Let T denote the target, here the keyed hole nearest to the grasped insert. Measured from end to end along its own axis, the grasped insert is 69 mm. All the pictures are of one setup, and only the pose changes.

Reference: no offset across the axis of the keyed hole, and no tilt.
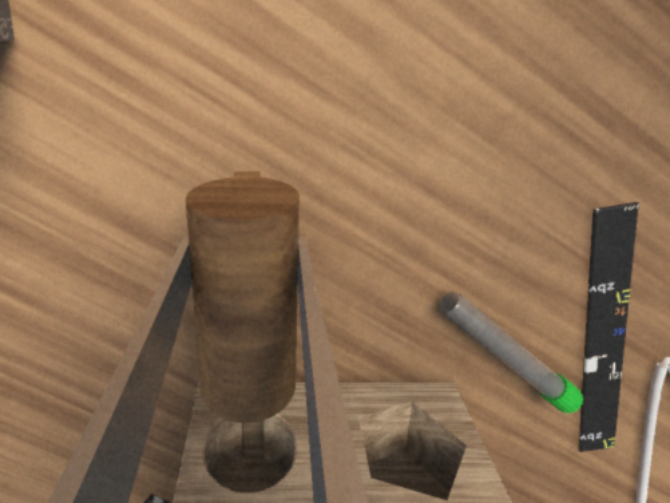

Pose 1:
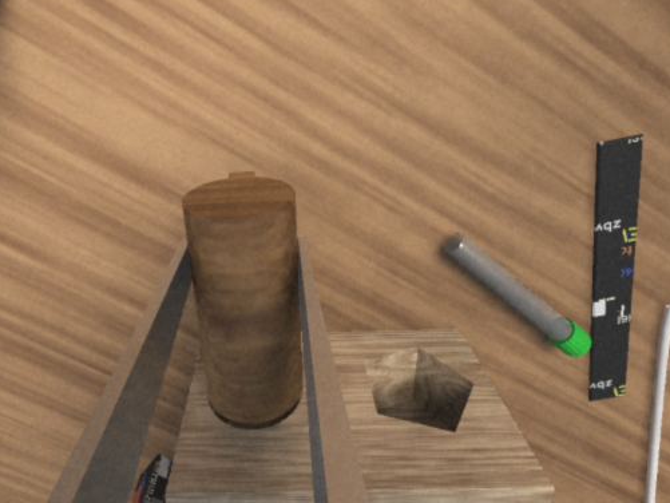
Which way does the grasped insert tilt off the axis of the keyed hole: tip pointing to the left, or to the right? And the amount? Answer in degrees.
right, 2°
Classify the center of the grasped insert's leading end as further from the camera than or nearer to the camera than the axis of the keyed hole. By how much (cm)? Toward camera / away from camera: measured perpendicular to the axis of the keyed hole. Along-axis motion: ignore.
nearer, 0.67 cm
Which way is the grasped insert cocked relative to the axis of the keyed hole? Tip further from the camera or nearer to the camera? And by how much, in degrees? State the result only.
0°
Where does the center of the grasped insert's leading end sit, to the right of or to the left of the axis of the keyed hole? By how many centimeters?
right, 0.03 cm
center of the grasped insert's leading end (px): (255, 382)

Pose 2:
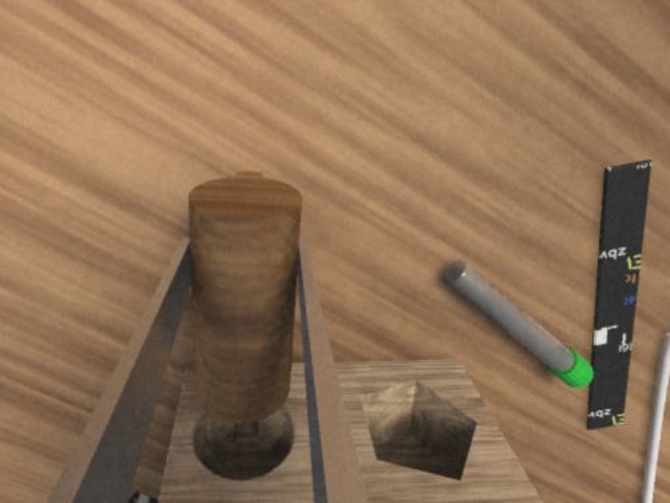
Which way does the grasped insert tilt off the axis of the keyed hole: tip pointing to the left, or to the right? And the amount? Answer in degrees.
left, 2°
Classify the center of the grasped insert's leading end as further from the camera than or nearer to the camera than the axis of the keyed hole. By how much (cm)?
further, 0.80 cm
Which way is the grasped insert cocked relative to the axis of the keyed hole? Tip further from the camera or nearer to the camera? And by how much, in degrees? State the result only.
0°
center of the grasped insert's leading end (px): (242, 382)

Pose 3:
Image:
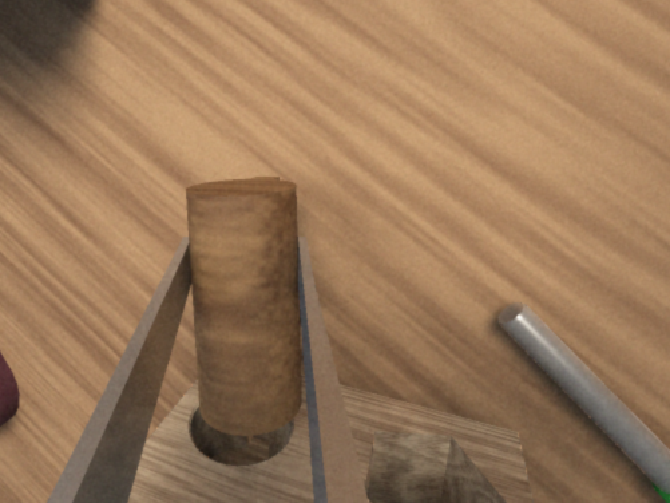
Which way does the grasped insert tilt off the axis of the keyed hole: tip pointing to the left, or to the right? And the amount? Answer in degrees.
right, 4°
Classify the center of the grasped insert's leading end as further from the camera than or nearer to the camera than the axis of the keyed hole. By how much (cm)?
nearer, 0.19 cm
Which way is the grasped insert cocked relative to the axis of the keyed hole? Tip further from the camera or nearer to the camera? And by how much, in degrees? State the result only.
nearer, 6°
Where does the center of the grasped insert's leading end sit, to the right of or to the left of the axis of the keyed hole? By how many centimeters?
right, 0.27 cm
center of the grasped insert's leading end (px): (250, 399)

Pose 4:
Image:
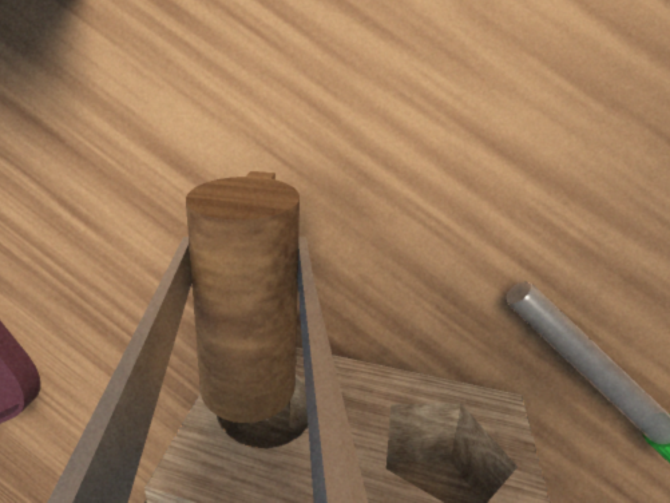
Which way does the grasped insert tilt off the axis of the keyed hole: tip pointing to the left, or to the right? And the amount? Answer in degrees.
0°
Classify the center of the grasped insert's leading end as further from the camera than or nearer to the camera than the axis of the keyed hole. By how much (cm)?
further, 0.11 cm
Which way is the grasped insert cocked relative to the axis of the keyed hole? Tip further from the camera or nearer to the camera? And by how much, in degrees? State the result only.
0°
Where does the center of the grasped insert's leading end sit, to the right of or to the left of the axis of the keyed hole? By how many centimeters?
left, 0.59 cm
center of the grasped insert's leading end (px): (247, 382)

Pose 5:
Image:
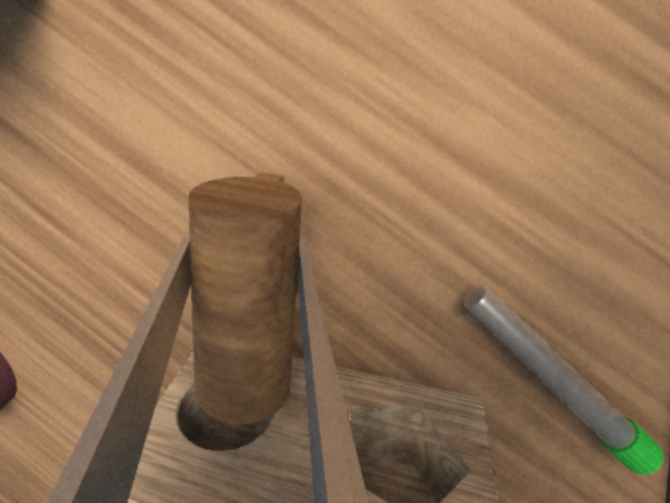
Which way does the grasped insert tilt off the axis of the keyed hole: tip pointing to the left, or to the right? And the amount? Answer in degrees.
left, 2°
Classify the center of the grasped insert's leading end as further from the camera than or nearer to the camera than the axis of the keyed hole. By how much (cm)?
nearer, 0.10 cm
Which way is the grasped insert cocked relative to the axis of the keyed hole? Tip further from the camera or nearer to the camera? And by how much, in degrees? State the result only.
nearer, 1°
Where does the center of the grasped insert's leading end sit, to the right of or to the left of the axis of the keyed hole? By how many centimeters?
right, 0.60 cm
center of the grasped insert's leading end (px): (242, 383)

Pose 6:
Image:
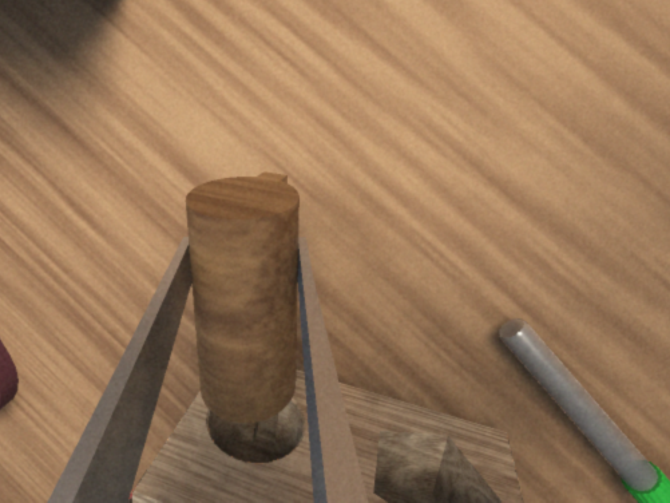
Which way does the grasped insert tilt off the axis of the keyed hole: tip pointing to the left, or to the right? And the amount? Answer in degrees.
right, 6°
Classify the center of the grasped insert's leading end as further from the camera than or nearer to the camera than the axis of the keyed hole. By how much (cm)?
further, 0.12 cm
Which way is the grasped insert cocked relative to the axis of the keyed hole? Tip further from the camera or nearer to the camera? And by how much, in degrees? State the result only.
further, 4°
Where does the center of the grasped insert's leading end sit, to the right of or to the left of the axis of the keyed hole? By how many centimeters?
left, 0.41 cm
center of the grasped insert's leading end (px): (248, 382)

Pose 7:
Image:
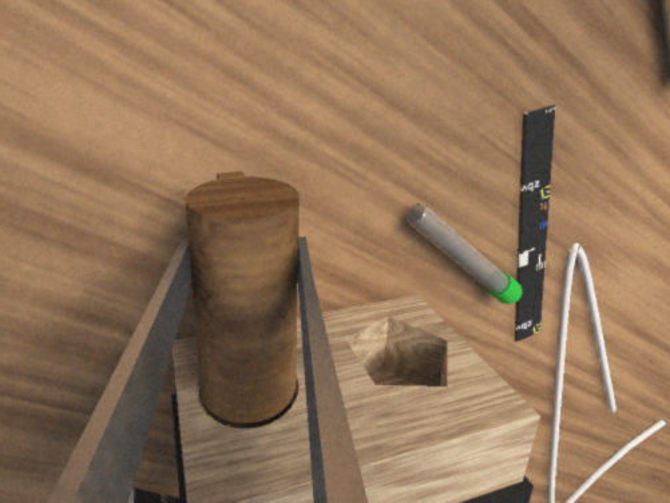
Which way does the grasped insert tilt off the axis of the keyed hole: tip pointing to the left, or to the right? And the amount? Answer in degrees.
0°
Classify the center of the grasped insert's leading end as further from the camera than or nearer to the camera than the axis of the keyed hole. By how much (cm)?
further, 0.02 cm
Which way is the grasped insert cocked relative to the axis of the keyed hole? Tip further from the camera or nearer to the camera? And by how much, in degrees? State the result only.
0°
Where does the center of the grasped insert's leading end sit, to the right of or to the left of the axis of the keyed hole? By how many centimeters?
0.00 cm
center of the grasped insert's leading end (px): (248, 382)
